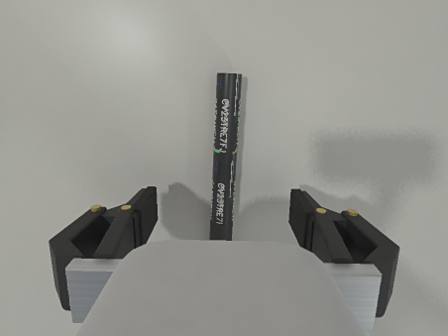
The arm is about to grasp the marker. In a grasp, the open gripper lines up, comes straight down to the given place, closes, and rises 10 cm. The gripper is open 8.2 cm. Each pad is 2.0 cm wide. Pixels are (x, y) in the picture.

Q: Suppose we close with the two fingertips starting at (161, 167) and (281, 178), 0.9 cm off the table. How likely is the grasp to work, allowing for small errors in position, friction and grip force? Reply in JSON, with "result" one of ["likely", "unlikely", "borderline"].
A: {"result": "borderline"}
